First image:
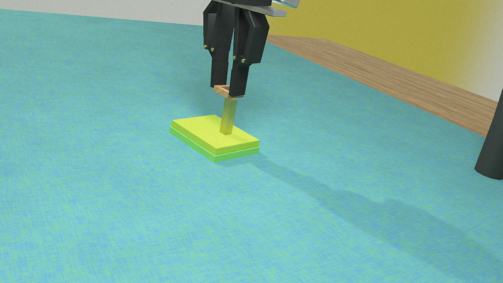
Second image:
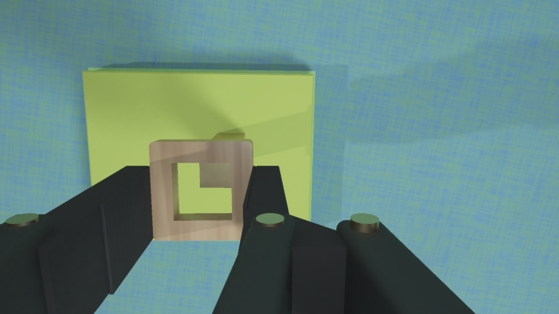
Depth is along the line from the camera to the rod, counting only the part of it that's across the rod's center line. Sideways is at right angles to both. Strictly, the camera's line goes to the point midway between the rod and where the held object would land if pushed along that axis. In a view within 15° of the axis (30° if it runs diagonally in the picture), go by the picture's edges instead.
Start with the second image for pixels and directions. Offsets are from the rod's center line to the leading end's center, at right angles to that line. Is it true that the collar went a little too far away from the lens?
Yes
